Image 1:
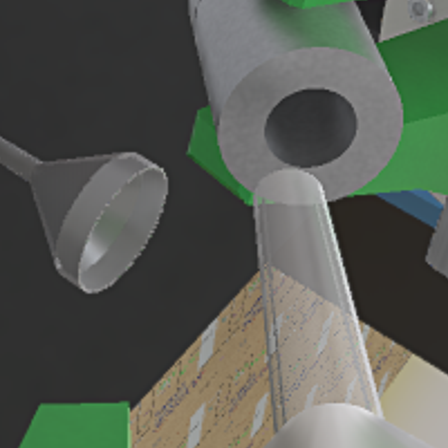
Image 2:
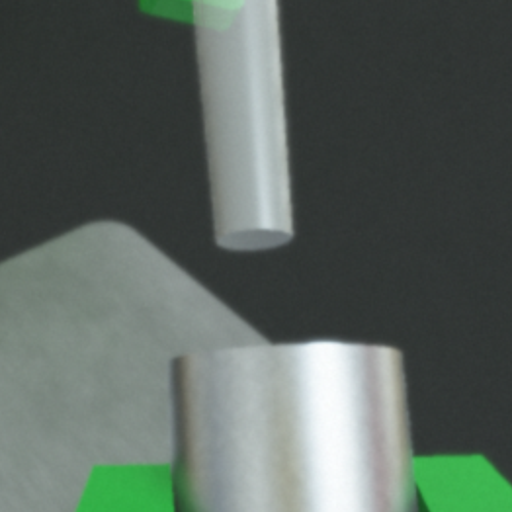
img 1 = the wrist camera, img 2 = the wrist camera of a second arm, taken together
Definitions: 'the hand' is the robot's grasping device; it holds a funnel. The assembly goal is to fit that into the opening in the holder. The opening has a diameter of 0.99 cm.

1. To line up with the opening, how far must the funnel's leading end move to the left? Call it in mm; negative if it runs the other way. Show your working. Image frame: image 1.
Leading end at (288, 198), opening at (310, 128)
Gap along the axis ≈ 11.2 mm
Pushed straight in, it lands at (269, 134)
Its miss has a component of 41.0 px to the left
Scale that way ≈ 9.54 px/mm
Offset = 41.0 / 9.54 = 4.3 mm
So: -4.3
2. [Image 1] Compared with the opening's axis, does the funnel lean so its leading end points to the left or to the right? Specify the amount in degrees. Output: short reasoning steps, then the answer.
Leading end at (288, 198)
20 mm back along its center line: (314, 342)
If it were straight, that would be at (330, 341)
The difference has a component of 15.8 px to the left
At about 12.01 px/mm, that's 15.8 / 12.01 = 1.3 mm
Its tail end leans asin(1.3 / 20) = 4° that way, so its leading end points to the right
So: Right, 4°
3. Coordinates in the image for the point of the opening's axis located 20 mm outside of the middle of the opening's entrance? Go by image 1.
(352, 249)
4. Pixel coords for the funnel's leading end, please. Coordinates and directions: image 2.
(254, 239)
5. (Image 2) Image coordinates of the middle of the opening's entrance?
(282, 359)
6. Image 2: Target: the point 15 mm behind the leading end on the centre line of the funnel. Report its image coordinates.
(241, 89)
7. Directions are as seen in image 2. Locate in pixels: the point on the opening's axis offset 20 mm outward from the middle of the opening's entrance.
(267, 133)
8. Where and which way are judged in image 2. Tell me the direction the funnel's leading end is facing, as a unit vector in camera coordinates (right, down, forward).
[0.04, 0.92, -0.39]
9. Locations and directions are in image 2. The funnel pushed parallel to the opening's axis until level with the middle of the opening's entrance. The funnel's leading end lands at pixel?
(262, 364)
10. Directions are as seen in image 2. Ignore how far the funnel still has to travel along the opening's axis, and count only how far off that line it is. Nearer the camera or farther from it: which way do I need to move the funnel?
Nearer the camera.
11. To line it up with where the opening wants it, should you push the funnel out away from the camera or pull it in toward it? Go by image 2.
Pull in
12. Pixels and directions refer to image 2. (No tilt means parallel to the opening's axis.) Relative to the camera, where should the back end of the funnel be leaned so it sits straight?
Toward the camera
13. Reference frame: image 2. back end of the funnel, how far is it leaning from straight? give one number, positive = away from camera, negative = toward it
+4°
